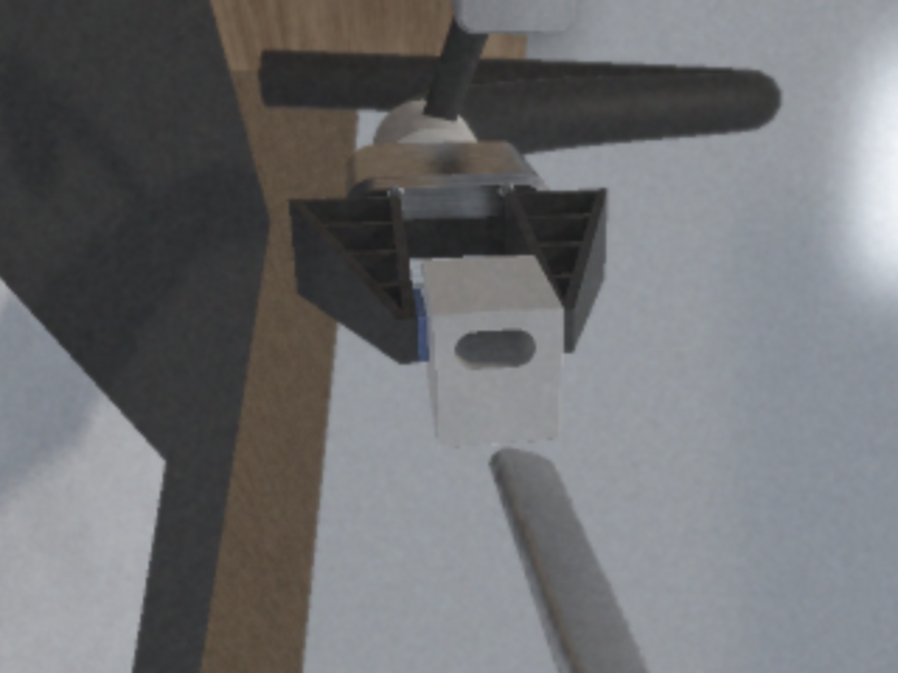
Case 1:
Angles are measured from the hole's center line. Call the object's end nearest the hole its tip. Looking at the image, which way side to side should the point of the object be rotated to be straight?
Right
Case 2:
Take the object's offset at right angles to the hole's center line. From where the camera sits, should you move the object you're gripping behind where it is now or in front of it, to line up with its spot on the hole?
In front
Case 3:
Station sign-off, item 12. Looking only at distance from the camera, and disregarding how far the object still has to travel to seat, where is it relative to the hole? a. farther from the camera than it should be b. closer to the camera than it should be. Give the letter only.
a
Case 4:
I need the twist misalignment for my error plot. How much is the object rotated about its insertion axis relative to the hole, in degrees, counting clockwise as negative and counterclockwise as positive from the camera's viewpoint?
-19°
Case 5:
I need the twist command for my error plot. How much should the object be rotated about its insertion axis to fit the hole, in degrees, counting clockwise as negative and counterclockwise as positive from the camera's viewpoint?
19°
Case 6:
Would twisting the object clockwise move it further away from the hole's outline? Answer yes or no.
Yes
